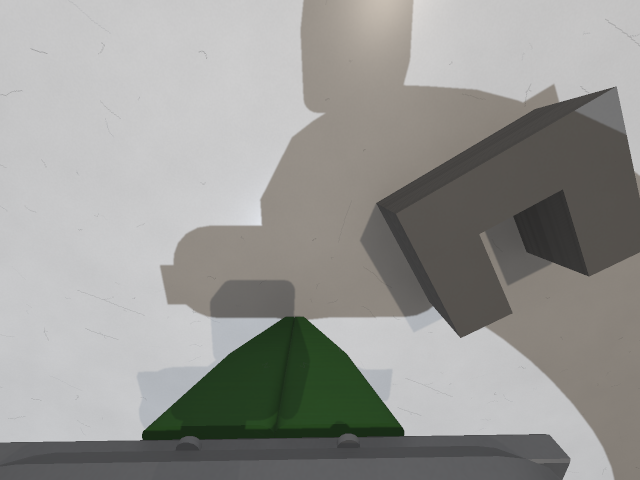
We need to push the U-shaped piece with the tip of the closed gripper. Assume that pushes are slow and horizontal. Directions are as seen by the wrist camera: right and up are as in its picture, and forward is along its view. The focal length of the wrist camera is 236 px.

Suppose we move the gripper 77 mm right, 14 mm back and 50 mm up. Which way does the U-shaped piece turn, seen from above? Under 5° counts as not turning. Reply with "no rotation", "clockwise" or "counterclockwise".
no rotation
